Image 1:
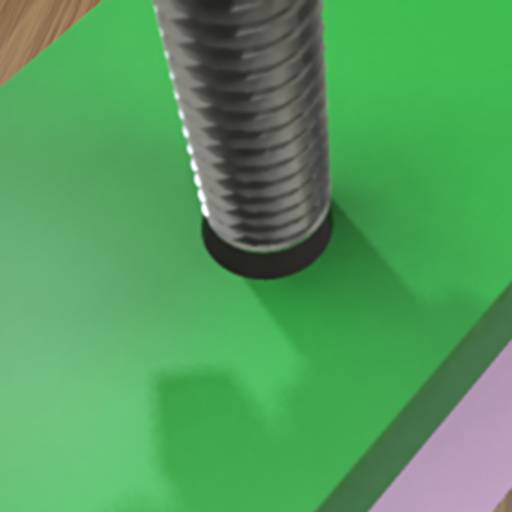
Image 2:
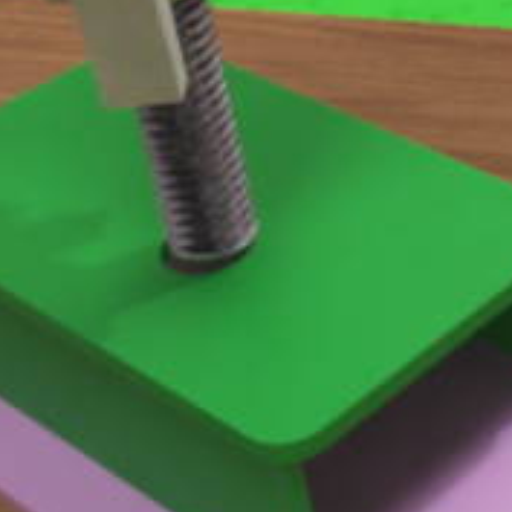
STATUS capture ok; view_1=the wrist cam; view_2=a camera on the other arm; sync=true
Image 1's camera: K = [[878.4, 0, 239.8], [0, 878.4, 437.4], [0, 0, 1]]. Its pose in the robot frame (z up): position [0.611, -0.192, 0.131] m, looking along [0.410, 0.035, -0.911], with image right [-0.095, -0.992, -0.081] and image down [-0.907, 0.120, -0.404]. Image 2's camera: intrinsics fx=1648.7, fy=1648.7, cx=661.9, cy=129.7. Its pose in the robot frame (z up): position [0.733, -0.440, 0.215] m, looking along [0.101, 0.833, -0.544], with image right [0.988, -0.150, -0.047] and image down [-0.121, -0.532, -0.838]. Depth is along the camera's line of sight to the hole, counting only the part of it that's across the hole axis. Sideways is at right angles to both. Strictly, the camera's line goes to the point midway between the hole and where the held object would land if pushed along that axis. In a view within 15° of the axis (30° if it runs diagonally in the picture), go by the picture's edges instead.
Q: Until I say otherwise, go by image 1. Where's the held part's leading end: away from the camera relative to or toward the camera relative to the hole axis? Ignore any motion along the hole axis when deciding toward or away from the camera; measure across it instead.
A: Away
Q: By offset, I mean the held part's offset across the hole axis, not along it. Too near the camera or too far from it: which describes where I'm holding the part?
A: Too far from it.
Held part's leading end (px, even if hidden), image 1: x=267, y=203
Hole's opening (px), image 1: x=266, y=224
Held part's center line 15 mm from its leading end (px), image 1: x=254, y=114
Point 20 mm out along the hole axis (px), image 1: x=256, y=104
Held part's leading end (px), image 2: x=213, y=237
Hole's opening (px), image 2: x=207, y=246
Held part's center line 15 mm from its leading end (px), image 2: x=197, y=165
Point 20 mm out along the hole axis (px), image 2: x=184, y=152
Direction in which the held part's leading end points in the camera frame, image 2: [0.05, 0.86, 0.51]
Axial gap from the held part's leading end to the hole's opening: 2 mm
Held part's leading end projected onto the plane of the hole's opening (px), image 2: x=216, y=246
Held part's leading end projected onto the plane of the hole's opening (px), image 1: x=268, y=213
